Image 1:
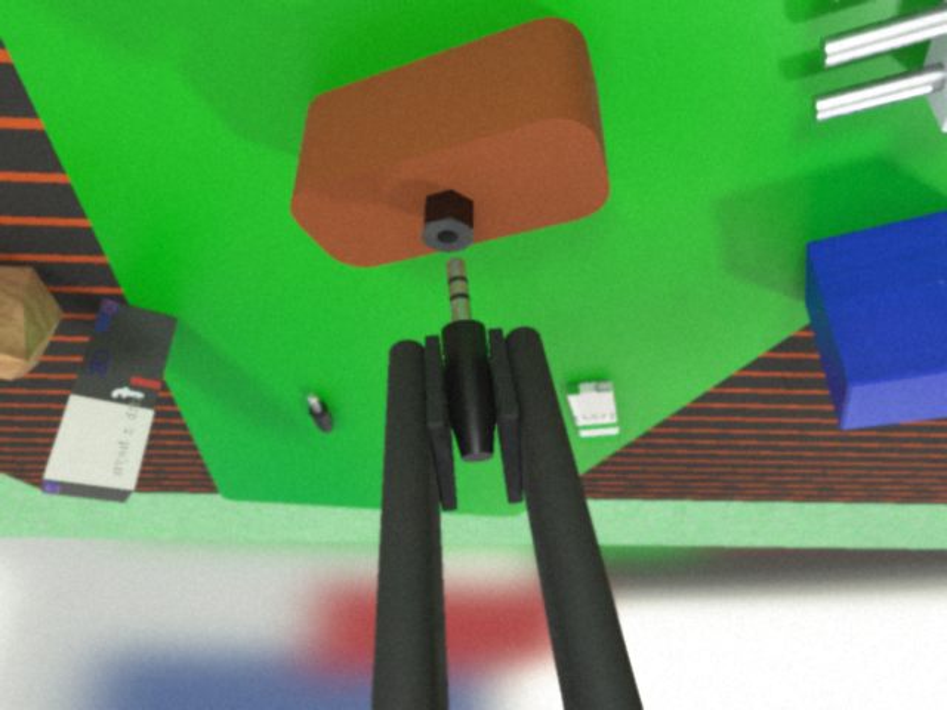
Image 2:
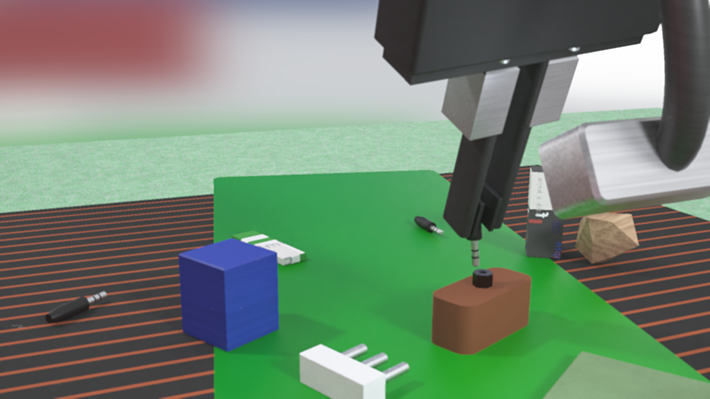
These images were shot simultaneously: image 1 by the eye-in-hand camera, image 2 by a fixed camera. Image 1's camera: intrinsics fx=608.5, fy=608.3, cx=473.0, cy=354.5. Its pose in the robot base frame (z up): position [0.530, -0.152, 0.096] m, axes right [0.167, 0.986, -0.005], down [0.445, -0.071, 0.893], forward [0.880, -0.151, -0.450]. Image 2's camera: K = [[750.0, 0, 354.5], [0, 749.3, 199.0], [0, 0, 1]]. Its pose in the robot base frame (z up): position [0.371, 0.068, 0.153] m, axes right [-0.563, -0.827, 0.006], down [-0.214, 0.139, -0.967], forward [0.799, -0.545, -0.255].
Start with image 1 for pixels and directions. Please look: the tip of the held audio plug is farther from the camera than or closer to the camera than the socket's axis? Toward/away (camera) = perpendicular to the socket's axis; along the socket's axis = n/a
Farther
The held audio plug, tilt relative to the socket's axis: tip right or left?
Left
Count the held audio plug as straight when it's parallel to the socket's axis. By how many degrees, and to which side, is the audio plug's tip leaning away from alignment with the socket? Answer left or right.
6.4 degrees, left
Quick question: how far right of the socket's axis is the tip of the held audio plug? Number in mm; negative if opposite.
1.5
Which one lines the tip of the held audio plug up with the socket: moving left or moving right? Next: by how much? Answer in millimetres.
1.5 mm left
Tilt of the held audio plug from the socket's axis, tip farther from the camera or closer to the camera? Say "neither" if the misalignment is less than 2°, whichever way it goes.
neither
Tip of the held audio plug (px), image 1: [455, 261]
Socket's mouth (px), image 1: [447, 236]
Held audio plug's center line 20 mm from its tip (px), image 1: [466, 362]
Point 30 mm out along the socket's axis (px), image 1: [442, 397]
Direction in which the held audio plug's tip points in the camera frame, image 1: [-0.11, -0.89, 0.44]
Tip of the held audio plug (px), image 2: [475, 265]
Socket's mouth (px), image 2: [482, 272]
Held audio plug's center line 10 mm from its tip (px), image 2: [474, 246]
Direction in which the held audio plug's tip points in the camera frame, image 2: [0.10, 0.95, 0.29]
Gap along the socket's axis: 2.1 mm
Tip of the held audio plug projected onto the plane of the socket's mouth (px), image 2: [475, 269]
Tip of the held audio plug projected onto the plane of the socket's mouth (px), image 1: [455, 251]
